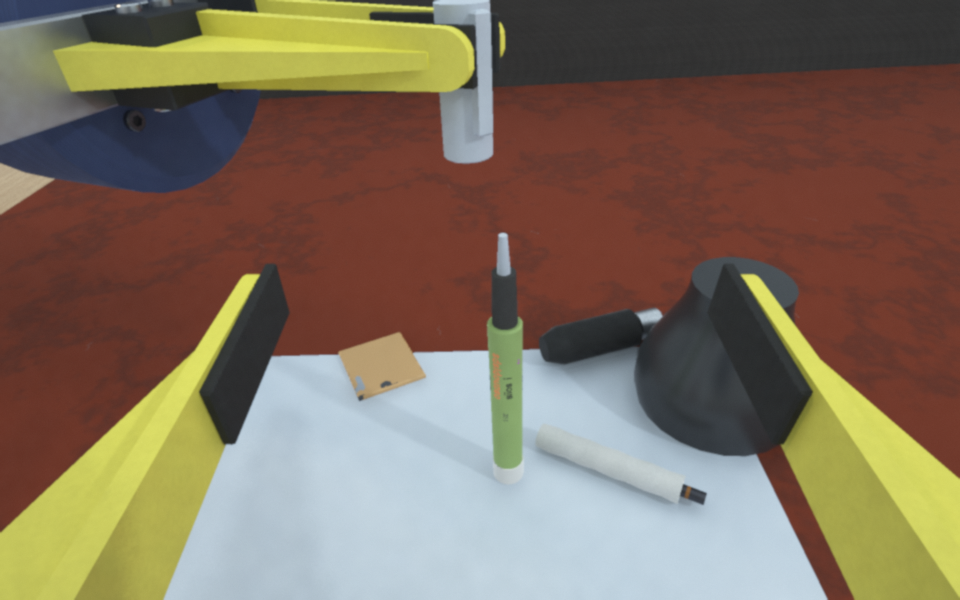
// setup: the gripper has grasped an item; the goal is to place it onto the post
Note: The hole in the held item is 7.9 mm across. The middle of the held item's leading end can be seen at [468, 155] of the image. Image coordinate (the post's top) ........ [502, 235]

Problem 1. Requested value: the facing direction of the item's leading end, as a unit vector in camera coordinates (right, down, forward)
[0.04, 0.83, 0.56]
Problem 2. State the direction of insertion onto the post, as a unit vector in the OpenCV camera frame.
[0.04, 0.82, 0.57]
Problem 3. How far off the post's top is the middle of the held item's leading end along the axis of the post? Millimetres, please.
22.7 mm
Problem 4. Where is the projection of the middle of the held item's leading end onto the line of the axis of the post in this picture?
[500, 146]
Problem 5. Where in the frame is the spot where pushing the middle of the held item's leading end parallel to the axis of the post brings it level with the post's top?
[473, 245]
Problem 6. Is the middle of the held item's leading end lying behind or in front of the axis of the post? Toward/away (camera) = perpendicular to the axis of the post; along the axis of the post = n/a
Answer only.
In front
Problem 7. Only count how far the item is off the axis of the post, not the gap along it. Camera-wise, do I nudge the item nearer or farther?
farther
